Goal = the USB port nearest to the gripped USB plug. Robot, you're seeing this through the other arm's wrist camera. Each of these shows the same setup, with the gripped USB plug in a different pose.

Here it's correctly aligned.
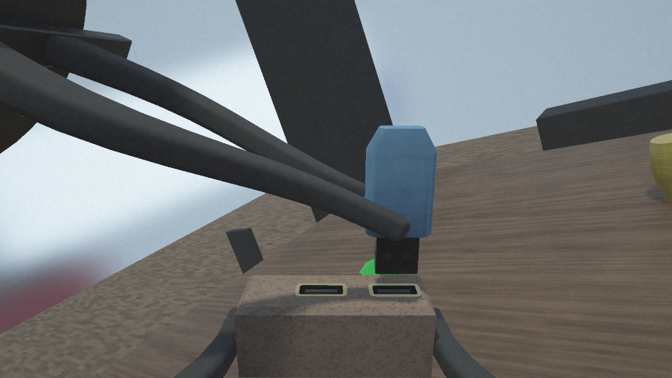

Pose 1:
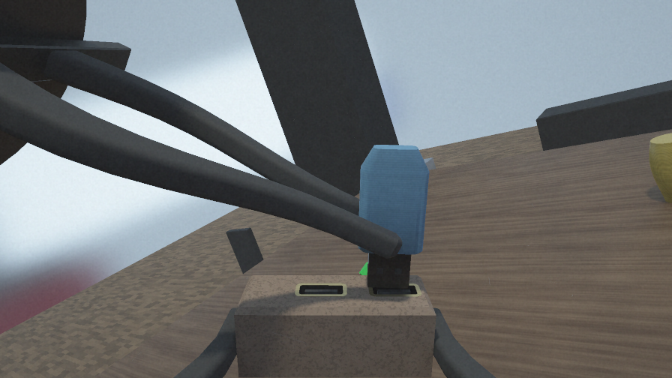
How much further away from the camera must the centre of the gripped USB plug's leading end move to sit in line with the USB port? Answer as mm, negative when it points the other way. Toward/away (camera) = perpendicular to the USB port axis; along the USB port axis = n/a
-2
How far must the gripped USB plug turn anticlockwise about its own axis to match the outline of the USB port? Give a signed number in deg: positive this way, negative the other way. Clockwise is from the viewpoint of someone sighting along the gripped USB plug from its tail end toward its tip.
2
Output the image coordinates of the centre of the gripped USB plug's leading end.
(387, 284)

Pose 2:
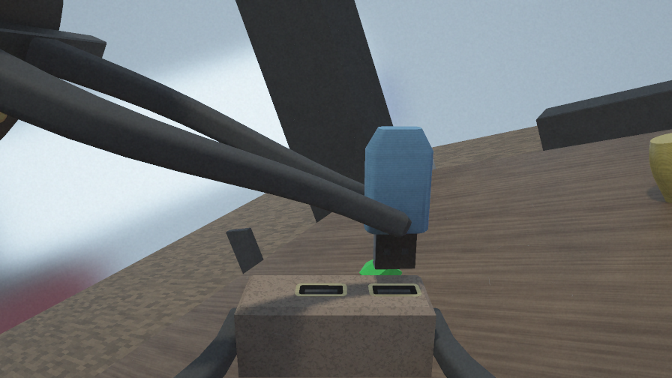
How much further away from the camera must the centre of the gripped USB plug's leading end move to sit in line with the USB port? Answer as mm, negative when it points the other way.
-5
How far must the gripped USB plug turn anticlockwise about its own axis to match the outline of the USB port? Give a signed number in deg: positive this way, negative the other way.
-4
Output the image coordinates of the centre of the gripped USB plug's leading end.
(393, 266)

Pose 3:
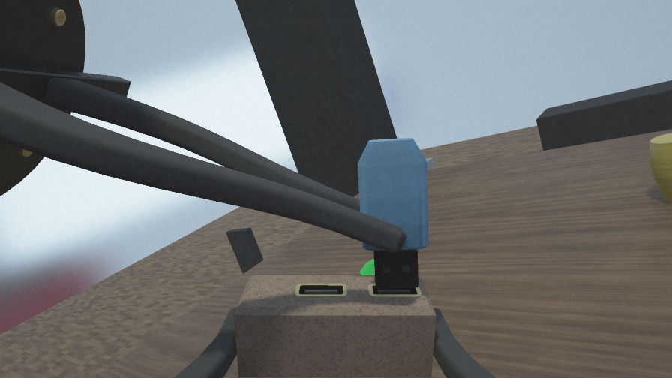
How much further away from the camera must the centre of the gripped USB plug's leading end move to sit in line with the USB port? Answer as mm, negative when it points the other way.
2
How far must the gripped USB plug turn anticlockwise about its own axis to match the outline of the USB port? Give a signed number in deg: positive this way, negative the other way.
4
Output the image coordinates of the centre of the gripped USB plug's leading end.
(396, 285)

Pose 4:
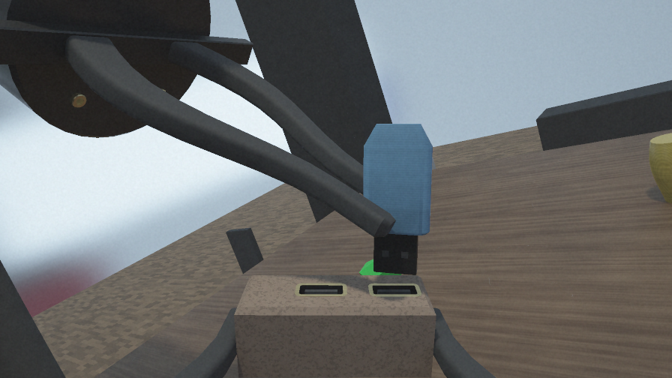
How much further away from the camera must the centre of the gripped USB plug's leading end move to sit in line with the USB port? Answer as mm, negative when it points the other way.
2
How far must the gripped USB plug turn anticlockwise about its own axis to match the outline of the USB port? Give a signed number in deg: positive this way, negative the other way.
13
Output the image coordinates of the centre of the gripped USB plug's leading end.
(395, 271)

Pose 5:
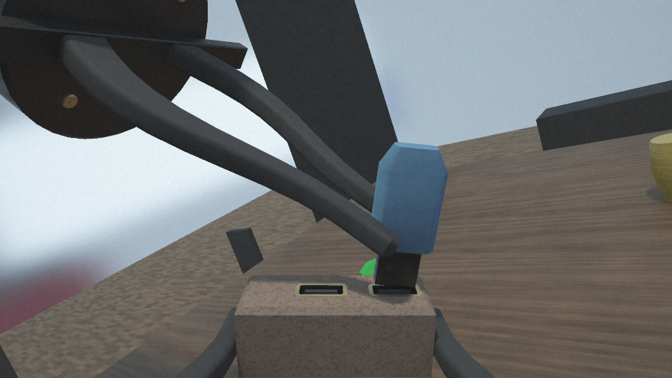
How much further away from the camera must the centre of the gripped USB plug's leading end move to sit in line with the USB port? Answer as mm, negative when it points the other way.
-2
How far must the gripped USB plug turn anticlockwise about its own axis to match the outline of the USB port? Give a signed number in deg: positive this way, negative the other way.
-2
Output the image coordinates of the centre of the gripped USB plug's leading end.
(393, 282)
